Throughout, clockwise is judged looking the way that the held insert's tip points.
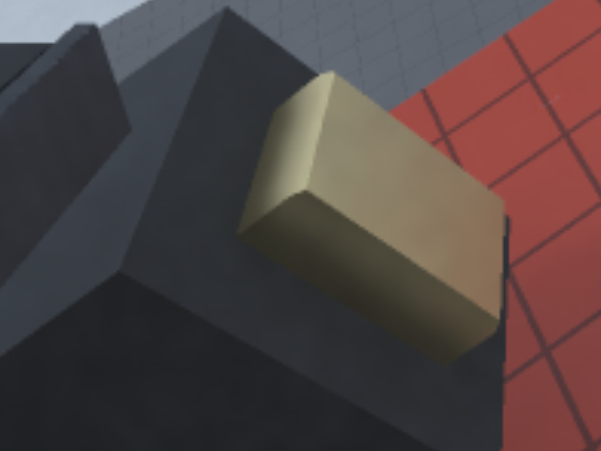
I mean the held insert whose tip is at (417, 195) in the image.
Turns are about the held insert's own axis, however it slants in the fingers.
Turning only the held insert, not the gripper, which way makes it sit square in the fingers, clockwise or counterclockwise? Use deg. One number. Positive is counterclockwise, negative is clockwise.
-7

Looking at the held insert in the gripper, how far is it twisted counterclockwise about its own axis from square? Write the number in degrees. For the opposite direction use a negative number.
7
